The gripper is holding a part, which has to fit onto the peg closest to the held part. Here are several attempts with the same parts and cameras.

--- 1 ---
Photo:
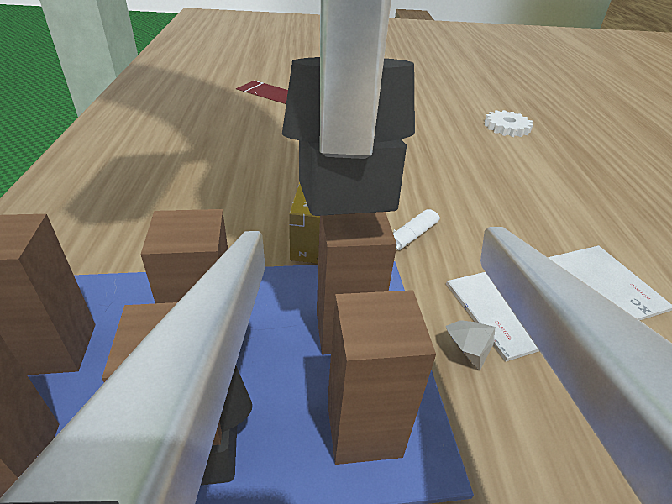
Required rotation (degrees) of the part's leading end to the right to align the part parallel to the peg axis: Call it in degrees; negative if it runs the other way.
-1
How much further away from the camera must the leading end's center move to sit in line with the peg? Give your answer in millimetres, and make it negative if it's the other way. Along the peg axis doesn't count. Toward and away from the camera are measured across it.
+1.3
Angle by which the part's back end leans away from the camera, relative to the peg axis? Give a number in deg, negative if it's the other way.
+7
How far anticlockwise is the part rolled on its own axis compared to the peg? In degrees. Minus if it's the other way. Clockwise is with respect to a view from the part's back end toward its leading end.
+5
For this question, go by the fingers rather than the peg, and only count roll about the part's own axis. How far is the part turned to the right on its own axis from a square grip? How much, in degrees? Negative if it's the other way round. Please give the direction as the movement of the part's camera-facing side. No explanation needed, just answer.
+13
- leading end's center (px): (346, 194)
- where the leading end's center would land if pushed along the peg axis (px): (343, 225)
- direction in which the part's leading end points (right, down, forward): [-0.05, 0.84, 0.54]

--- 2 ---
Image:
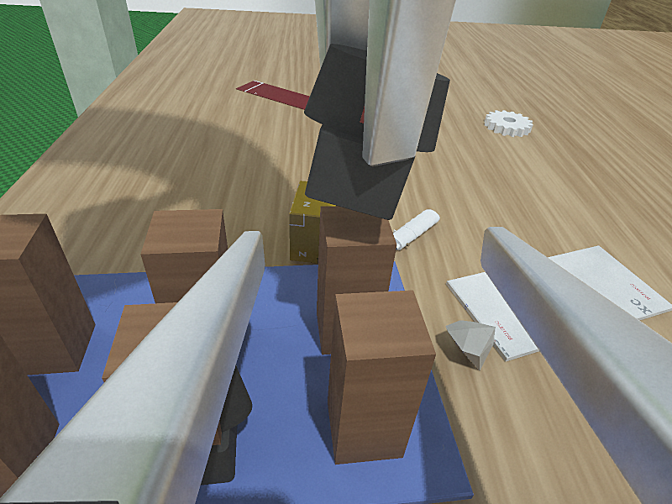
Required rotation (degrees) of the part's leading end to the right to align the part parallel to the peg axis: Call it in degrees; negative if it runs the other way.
+11
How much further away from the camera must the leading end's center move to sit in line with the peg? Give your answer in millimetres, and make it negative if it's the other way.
+1.0
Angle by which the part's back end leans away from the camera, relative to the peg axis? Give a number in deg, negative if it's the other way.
+8
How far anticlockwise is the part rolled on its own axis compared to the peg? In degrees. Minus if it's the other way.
-15
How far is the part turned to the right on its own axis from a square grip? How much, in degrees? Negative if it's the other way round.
-28
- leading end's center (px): (351, 190)
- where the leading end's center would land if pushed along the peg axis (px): (348, 225)
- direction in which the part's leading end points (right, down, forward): [-0.25, 0.81, 0.53]
